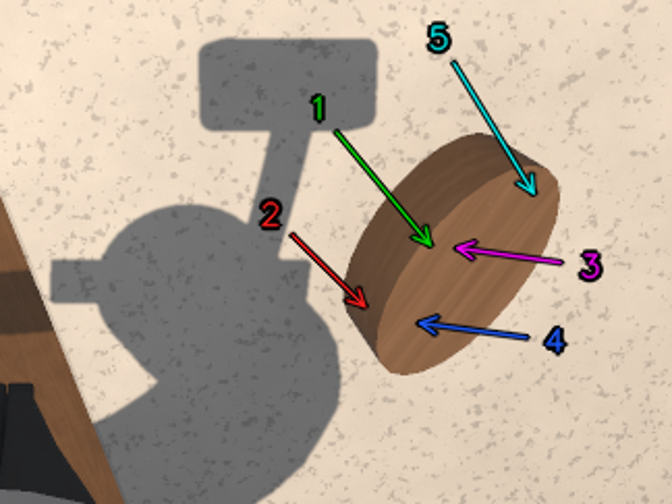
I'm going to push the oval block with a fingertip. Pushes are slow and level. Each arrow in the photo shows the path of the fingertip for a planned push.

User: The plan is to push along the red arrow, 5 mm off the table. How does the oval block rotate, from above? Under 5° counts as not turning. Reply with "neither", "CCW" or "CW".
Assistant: CCW
